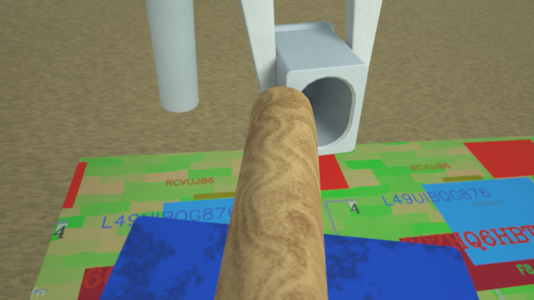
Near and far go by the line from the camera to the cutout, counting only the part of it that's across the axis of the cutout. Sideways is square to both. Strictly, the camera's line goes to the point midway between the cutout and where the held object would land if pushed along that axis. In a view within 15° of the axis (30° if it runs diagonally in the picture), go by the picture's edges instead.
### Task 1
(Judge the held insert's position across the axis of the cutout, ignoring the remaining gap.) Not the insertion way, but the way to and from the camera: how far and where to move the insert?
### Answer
7.2 mm farther from the camera
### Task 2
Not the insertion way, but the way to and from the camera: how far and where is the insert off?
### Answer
7.2 mm too close to the camera
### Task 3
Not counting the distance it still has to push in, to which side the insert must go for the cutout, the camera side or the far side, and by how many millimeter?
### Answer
To the far side, 7.2 mm.
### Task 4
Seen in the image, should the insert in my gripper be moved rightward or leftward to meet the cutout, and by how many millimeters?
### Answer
Rightward, 13.5 mm
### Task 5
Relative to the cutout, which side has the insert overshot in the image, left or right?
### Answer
Left
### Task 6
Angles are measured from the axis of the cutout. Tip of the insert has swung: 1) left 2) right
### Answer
2
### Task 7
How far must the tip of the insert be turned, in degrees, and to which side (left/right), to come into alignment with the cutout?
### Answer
13.5 degrees, left
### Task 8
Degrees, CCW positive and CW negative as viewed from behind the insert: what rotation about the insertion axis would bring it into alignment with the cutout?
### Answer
-14.5°
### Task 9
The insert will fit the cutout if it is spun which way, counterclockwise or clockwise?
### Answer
clockwise
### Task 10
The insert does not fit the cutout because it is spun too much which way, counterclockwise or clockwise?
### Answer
counterclockwise
